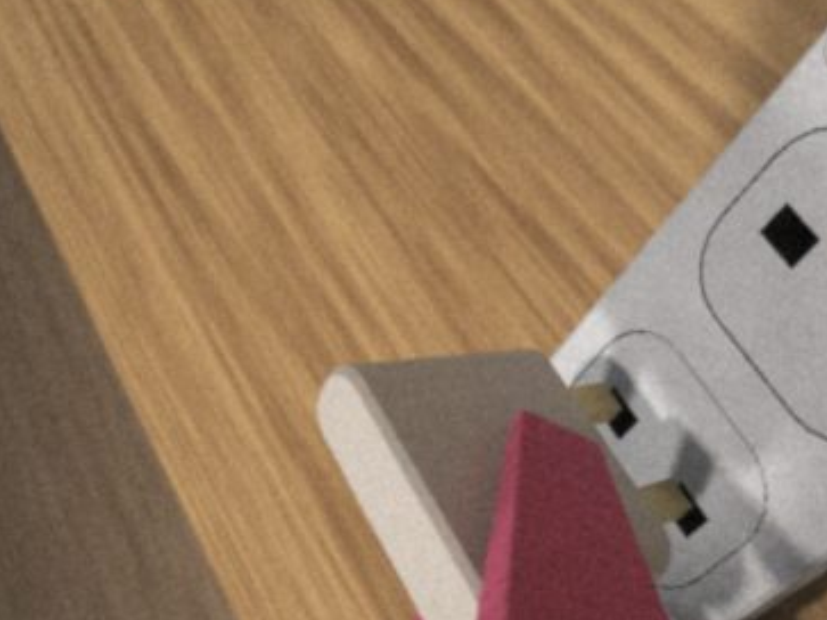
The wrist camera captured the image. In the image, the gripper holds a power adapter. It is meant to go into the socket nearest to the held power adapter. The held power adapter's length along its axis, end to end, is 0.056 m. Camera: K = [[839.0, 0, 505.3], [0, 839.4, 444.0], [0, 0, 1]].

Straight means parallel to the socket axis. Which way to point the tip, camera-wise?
Away from the camera.
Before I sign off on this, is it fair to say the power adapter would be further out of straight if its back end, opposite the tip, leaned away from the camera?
Yes
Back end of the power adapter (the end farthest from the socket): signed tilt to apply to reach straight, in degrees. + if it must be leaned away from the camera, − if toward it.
-2.0°
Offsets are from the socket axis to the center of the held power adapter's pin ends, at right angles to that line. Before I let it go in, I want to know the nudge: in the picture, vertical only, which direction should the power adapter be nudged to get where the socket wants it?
Down
